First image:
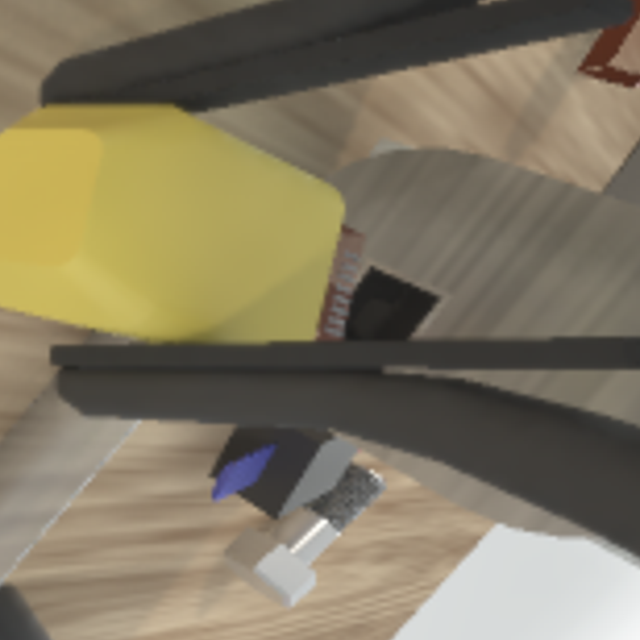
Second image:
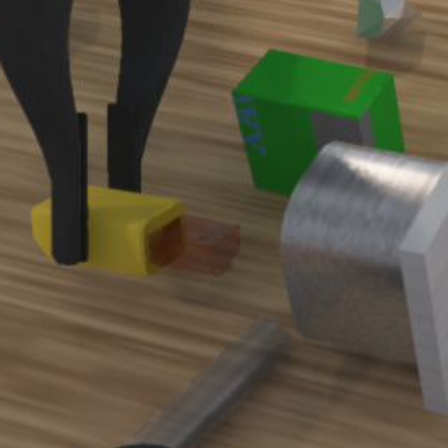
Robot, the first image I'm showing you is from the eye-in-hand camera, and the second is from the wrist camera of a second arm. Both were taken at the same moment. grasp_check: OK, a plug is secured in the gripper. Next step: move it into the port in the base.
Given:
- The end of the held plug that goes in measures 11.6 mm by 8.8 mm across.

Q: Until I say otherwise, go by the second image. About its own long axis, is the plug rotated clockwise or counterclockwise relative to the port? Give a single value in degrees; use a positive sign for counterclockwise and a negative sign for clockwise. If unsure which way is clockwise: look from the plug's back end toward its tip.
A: 21

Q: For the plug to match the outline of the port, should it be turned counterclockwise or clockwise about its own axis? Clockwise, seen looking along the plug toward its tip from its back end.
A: clockwise

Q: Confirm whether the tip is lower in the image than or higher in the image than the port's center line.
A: higher

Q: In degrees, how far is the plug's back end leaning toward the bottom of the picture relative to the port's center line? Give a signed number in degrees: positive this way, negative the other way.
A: 2

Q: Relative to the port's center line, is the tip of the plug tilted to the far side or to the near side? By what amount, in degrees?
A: near side, 3 deg

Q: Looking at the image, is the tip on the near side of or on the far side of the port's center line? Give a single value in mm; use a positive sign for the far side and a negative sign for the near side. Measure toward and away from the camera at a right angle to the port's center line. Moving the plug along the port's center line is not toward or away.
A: 1

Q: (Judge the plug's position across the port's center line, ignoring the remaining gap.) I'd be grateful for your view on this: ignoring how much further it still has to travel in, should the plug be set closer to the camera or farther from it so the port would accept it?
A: closer
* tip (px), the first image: (310, 292)
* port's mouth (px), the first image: (369, 328)
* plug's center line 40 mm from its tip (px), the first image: (80, 212)
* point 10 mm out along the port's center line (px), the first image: (338, 320)
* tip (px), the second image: (225, 249)
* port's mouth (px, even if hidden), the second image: (320, 279)
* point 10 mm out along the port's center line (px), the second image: (277, 270)
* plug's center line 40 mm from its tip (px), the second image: (69, 221)
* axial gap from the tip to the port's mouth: 24 mm
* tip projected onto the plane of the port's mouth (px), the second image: (324, 270)
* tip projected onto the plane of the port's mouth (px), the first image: (387, 314)

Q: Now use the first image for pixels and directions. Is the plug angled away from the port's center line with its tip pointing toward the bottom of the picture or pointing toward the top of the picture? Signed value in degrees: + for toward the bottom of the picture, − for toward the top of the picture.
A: 3

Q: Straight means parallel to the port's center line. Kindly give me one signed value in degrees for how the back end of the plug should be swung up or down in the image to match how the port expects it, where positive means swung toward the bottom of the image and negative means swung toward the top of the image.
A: +3°

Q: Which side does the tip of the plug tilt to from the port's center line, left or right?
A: right

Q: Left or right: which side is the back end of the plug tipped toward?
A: Left
